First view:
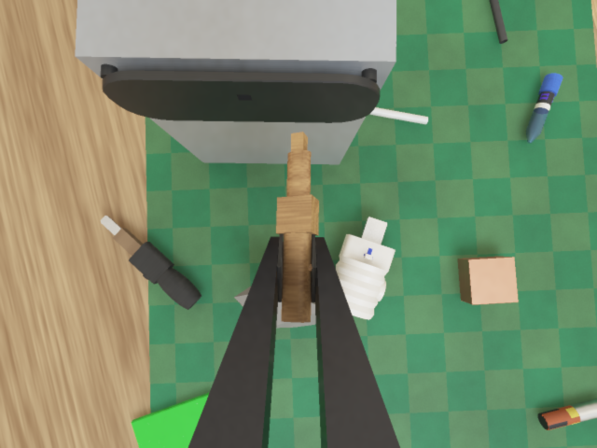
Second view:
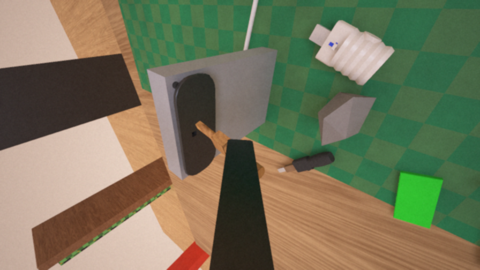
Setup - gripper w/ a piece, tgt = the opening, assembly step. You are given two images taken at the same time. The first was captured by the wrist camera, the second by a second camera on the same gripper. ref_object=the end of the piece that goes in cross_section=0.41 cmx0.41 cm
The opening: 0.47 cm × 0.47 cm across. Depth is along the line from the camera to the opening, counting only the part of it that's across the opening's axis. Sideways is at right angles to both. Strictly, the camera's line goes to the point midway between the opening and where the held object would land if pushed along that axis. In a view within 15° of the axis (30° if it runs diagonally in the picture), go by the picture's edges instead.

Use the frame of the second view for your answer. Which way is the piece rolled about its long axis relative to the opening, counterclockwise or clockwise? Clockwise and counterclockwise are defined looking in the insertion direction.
Counterclockwise
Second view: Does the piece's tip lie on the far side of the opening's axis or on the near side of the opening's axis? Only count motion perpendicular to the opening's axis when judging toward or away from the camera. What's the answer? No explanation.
Near side
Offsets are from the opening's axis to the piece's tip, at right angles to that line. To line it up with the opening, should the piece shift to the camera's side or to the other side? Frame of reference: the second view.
the other side
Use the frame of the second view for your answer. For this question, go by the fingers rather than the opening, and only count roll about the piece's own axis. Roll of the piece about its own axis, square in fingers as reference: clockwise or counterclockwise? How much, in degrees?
Hard to tell from this view: probably between 11° counterclockwise and 40° counterclockwise. I'd look again from closer, or from another side.
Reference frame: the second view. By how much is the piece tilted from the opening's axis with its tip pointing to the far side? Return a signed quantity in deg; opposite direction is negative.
5
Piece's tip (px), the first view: (299, 135)
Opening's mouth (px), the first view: (244, 97)
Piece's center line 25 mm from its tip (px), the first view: (298, 210)
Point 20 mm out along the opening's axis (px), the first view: (243, 155)
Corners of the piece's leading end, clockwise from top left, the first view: (291, 133), (303, 131), (307, 136), (295, 138)
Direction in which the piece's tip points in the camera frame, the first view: [0.02, -0.98, 0.19]
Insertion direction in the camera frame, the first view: [0.01, -1.00, 0.05]
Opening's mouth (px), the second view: (194, 133)
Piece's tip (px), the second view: (198, 124)
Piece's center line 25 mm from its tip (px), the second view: (221, 142)
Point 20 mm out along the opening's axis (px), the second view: (211, 144)
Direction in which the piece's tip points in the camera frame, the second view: [-0.68, -0.47, 0.56]
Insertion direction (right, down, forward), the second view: [-0.78, -0.41, 0.48]
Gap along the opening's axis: 14.9 mm
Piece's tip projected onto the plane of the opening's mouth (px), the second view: (184, 116)
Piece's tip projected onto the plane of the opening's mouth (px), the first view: (300, 89)
